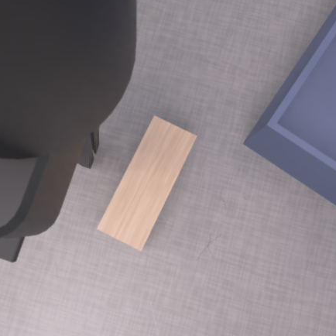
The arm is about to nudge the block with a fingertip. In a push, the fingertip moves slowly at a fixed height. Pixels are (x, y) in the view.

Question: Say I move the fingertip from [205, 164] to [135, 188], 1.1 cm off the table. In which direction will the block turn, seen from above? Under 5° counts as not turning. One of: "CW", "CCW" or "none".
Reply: CCW
